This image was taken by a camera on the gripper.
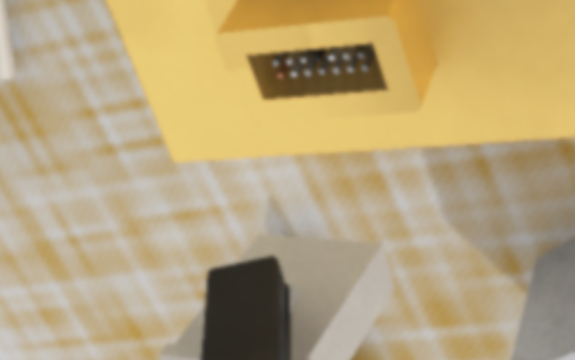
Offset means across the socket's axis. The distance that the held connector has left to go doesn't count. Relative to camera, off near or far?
Far

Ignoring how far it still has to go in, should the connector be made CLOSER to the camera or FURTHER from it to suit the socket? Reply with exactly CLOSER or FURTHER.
CLOSER

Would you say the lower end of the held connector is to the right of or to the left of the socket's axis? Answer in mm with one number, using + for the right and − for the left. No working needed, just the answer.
10.8

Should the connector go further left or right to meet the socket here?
left
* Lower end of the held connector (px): [326, 259]
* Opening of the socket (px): [316, 72]
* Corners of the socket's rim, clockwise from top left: [246, 55], [372, 42], [388, 90], [263, 100]
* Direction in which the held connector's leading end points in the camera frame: [0.45, -0.46, 0.77]
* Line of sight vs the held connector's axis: 45.7 degrees
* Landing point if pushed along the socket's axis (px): [369, 156]
